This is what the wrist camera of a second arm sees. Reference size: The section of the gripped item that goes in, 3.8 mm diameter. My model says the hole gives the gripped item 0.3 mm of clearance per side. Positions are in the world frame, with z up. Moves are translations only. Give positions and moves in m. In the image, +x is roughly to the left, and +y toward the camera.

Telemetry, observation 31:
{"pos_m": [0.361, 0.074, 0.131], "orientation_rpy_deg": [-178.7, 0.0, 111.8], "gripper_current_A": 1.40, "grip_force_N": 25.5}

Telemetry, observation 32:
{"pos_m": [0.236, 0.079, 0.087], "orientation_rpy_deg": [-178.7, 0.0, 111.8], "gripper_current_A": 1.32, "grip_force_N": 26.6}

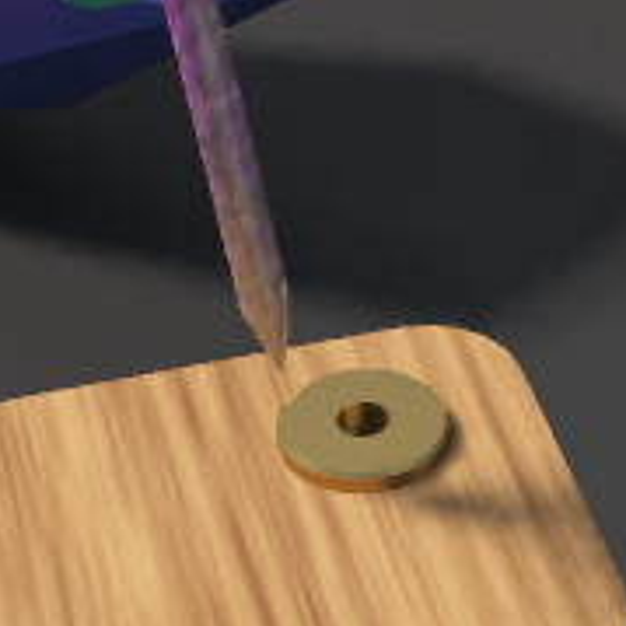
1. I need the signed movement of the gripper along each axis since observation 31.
[-0.125, 0.005, -0.044]

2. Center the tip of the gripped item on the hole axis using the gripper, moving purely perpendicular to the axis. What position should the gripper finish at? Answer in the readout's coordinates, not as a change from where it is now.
[0.230, 0.074, 0.087]

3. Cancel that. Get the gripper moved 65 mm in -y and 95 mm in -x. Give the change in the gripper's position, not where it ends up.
[-0.095, -0.065, 0.000]
